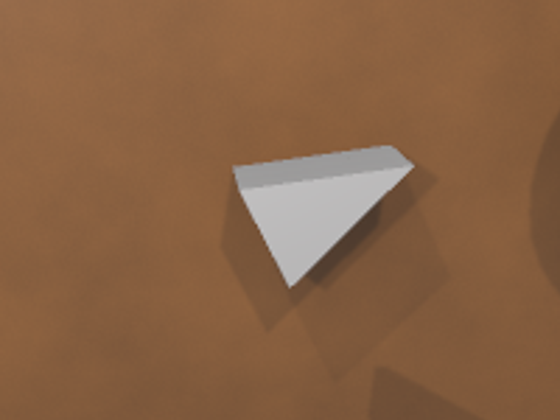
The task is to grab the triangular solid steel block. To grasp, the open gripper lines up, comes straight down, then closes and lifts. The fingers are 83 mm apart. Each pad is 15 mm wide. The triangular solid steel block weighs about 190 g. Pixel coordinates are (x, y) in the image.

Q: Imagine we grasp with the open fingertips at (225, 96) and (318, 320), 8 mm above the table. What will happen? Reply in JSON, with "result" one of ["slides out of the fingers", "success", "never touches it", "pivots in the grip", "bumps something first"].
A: {"result": "success"}
